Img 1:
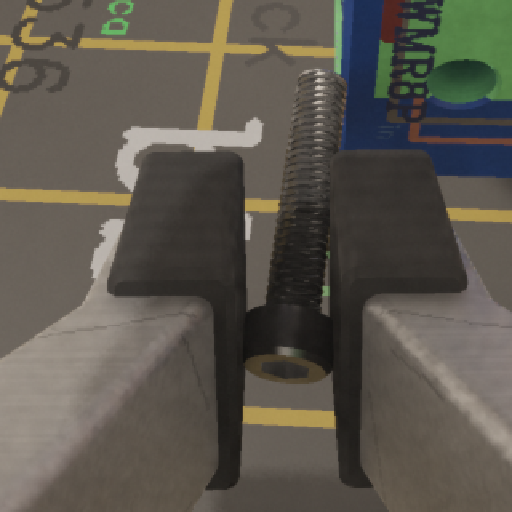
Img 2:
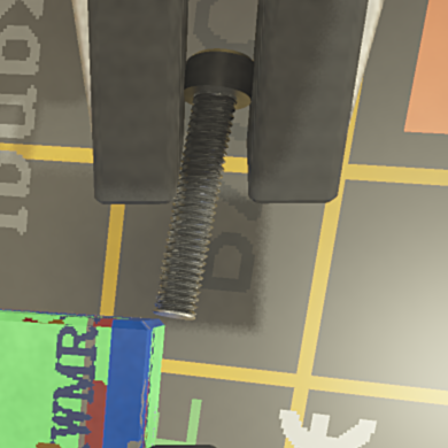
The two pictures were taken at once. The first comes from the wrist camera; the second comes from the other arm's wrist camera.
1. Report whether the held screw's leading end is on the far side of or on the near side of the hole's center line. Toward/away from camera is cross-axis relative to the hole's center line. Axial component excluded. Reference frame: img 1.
near side
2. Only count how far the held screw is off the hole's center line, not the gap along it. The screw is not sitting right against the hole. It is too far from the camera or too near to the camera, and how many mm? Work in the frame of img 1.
Too near to the camera, by 2 mm.
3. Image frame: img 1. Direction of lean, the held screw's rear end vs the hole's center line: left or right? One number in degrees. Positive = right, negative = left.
-6
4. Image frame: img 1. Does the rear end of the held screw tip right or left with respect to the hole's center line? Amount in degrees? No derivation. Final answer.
left, 6 degrees
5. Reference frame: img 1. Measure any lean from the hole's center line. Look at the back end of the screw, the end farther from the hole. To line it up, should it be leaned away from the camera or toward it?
Toward it
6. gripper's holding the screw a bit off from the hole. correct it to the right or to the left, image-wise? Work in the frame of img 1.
to the right
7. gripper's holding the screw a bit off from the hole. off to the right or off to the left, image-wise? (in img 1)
to the left
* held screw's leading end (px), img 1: (322, 82)
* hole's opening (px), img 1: (462, 85)
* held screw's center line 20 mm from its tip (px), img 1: (290, 327)
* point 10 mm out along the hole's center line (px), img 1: (471, 192)
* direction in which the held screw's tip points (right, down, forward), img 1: [0.12, -0.83, 0.55]
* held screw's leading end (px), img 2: (173, 316)
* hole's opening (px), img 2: (57, 314)
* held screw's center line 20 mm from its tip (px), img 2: (216, 94)
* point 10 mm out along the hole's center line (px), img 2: (64, 206)
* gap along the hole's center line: 0 mm
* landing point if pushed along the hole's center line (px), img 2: (173, 321)
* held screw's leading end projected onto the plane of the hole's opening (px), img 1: (322, 77)
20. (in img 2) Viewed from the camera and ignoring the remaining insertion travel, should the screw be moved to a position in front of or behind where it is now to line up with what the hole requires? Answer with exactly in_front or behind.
behind
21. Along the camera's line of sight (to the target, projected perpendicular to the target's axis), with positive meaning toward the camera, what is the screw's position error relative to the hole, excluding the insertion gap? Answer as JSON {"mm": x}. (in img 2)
{"mm": 2}
